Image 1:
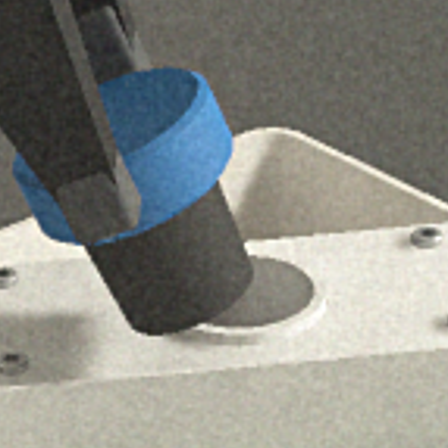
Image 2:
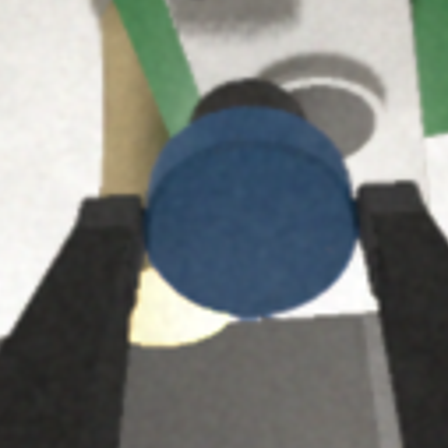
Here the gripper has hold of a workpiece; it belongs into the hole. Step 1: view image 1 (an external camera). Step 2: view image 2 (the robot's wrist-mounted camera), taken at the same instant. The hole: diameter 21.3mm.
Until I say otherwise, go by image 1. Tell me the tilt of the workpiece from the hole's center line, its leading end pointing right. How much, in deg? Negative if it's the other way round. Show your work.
Leading end at (190, 294)
20 mm back along its center line: (133, 178)
If it were straight, that would be at (185, 168)
The difference has a component of 52.2 px left
At about 7.31 px/mm, that's 52.2 / 7.31 = 7.1 mm
Its tail end leans asin(7.1 / 20) = 21° that way, so its leading end points right
Answer: 21

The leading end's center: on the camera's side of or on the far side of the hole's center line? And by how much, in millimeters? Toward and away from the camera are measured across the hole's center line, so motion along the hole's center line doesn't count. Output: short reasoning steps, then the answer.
Image 1: leading end at (190, 294), hole at (241, 290)
Image 2: leading end at (248, 132), hole at (314, 127)
Let g be the gap along the axis, d the offset away from image 1's camera, and s the offset to the right in image 1
s ≈ -7.4 mm
In image 1 it looks -0.3 mm out along the axis: 0.86 g + 0.5 d + 0.01 s = -0.3
In image 2 it looks -10.7 mm across the axis (right is positive): 1.0 d - 0.04 s = -10.7
Solving: g = 6.1 mm, d = -11.0 mm
Answer: camera's side, 11.0 mm

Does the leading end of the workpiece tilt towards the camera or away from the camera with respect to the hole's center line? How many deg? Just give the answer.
towards, 1 deg
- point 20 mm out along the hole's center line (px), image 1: (238, 169)
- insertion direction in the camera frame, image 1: [0.08, 0.84, 0.54]
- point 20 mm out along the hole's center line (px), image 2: (324, 224)
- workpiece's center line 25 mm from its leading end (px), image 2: (250, 219)
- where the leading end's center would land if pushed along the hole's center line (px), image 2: (246, 104)
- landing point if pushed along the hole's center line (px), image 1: (191, 331)

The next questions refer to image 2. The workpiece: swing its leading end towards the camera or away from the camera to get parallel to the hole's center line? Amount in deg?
towards, 21 deg

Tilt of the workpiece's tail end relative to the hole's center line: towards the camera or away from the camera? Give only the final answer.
towards
